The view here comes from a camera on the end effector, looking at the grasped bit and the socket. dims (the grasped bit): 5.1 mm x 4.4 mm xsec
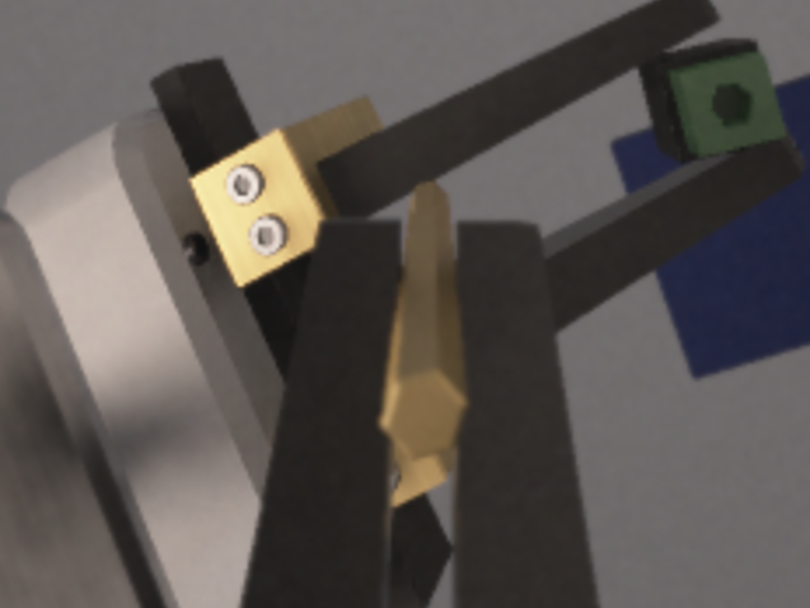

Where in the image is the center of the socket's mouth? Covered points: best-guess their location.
[732, 104]

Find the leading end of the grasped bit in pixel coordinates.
[429, 199]

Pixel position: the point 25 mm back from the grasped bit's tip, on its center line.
[428, 237]

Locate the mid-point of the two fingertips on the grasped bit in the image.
[428, 251]

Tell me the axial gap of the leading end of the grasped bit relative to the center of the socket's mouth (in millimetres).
8.0

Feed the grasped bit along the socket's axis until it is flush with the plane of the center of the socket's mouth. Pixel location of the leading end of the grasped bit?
[429, 190]

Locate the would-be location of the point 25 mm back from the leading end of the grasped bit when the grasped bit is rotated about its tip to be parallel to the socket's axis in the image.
[428, 237]

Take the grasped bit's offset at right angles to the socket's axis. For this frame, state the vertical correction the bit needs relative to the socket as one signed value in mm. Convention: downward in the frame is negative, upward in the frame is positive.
+11.2 mm

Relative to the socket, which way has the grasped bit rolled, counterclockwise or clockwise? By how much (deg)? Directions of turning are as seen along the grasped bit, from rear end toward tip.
0 degrees
